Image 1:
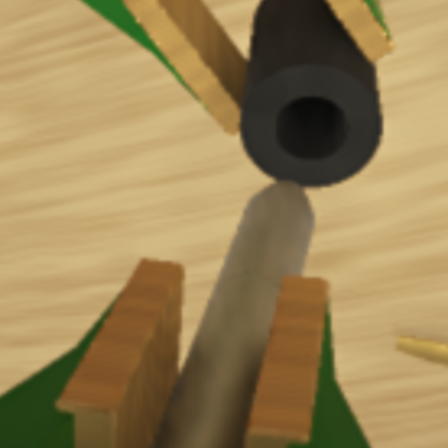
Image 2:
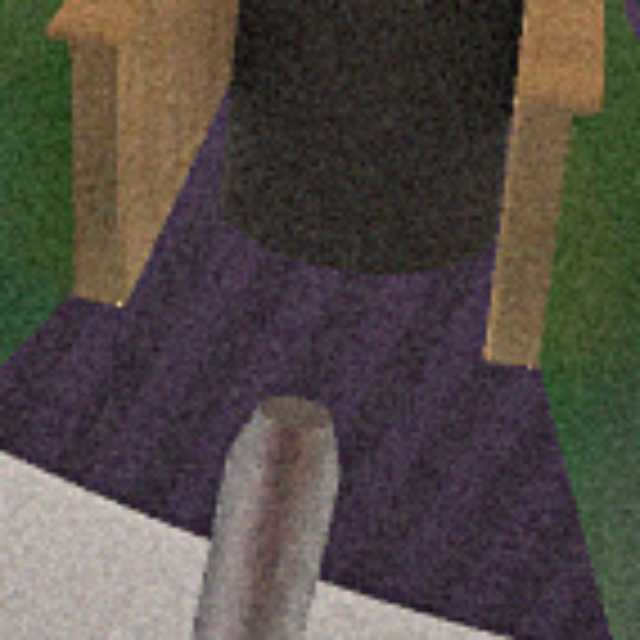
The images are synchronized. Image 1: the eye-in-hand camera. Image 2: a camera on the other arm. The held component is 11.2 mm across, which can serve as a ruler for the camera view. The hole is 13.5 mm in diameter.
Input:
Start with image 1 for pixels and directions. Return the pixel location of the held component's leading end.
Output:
(285, 199)
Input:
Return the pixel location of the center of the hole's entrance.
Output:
(311, 128)
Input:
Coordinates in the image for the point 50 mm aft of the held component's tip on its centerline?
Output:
(226, 379)
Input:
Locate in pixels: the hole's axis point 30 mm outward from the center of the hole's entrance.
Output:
(311, 216)
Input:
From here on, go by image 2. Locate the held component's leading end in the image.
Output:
(295, 412)
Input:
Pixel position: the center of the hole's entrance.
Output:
(358, 210)
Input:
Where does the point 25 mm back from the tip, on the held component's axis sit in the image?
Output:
(255, 598)
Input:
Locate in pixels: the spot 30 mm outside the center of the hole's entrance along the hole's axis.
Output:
(330, 449)
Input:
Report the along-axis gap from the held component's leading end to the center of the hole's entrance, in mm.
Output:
24.4 mm
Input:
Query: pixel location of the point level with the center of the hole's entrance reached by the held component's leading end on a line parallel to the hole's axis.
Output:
(317, 212)
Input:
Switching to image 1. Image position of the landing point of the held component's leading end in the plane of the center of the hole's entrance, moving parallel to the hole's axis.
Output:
(288, 129)
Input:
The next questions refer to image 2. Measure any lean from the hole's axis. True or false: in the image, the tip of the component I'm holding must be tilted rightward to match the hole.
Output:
False
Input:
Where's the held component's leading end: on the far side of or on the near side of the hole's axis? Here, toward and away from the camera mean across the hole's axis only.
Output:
near side
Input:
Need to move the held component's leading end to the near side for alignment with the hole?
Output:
no
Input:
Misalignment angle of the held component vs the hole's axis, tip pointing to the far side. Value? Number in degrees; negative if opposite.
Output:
7
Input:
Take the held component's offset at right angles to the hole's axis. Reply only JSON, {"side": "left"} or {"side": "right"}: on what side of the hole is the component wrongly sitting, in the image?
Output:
{"side": "left"}
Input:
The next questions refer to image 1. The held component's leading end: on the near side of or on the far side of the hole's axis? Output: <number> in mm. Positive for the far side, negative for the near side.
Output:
0.3
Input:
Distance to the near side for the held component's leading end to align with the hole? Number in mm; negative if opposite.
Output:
0.3
